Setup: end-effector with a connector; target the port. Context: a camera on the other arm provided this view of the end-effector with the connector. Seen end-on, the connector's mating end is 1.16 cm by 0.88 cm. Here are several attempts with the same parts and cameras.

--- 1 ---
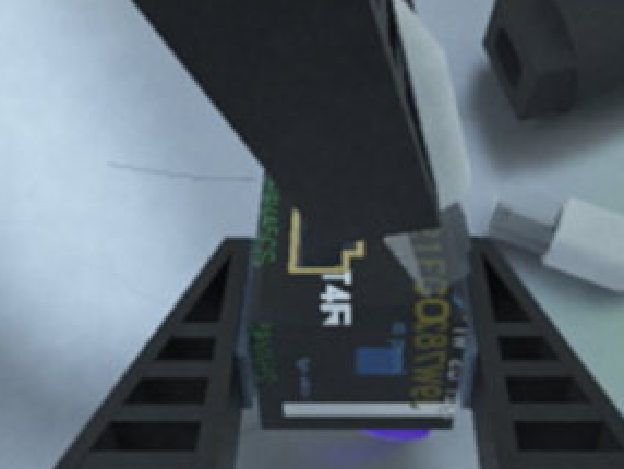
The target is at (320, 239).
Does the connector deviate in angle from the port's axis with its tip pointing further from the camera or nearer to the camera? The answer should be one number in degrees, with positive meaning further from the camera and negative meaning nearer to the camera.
+3
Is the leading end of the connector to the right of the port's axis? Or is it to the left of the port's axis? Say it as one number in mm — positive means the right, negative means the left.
+15.2
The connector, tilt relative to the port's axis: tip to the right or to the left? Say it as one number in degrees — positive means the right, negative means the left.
+14
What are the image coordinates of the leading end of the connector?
(427, 258)
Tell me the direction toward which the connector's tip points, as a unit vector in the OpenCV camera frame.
[0.25, 0.67, 0.70]
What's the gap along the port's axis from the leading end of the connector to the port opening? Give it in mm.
10.5 mm

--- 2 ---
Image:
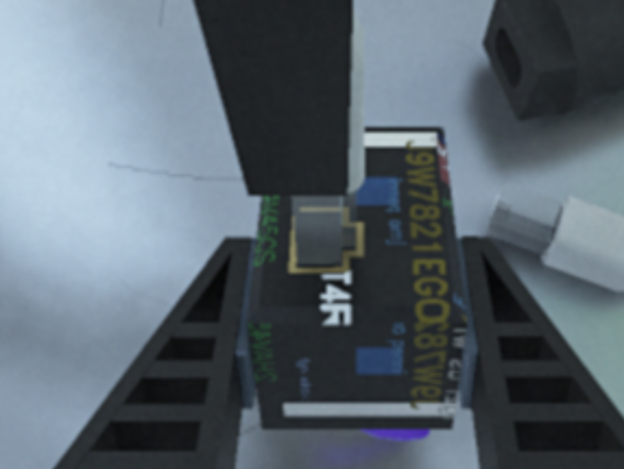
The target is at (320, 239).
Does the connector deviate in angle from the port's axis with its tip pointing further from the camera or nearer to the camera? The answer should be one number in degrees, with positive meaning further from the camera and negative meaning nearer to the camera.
0
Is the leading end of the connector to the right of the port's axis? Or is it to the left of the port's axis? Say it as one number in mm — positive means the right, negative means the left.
+0.1
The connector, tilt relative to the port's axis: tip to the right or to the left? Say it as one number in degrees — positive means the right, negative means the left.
0
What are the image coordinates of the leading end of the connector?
(320, 236)
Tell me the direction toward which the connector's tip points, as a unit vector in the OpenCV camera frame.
[0.01, 0.72, 0.69]
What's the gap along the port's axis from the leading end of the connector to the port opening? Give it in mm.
0.6 mm

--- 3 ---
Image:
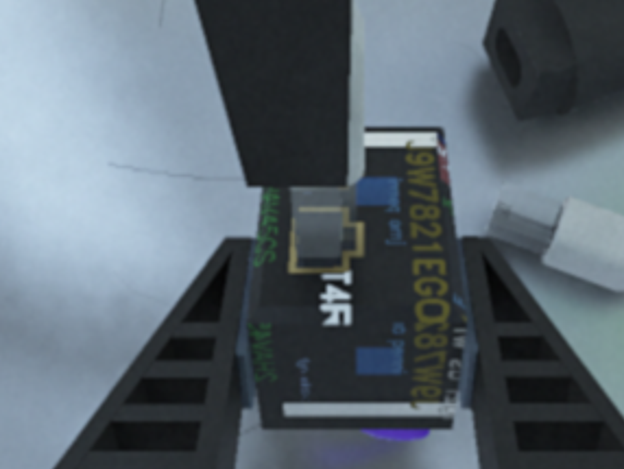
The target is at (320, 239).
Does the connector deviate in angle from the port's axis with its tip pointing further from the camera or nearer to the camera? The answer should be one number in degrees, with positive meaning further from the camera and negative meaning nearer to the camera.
0
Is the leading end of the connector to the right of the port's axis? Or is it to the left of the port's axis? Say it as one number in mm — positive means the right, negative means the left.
0.0
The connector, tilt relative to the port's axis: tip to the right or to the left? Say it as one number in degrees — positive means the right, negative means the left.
0
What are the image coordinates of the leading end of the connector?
(319, 229)
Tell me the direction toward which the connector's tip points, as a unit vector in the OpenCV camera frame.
[0.01, 0.72, 0.69]
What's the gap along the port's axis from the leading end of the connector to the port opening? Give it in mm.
2.0 mm

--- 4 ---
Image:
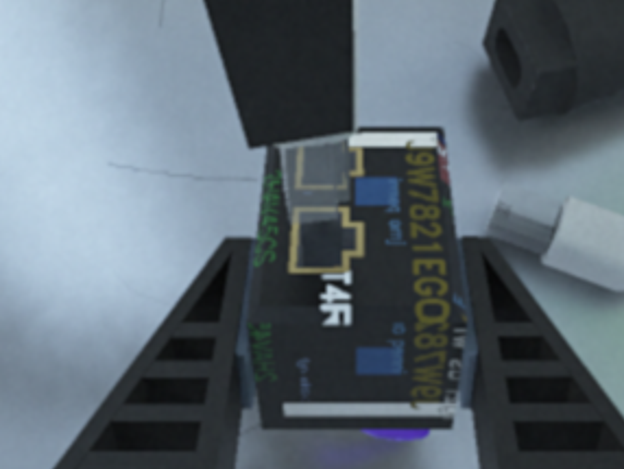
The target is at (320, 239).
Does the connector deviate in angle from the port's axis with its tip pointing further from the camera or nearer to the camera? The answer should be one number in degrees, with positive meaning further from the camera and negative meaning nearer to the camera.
0
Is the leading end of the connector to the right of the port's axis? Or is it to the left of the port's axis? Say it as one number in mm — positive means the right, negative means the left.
-1.3
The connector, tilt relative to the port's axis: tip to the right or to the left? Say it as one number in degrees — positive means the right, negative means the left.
0
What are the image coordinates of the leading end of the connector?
(309, 194)
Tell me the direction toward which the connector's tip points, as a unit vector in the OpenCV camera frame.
[0.01, 0.72, 0.69]
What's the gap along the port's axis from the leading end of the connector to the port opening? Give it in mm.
10.2 mm
